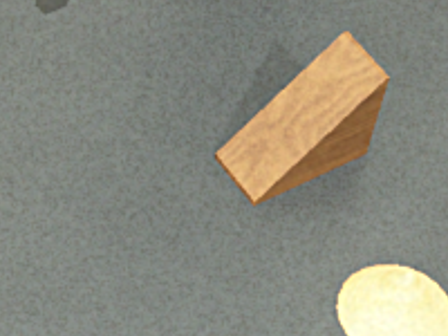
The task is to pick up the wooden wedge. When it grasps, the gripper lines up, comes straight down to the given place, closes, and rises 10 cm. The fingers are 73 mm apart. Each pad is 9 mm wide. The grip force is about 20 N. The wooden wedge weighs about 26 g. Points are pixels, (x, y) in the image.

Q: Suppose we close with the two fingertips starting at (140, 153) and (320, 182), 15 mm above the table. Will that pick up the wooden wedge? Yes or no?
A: No
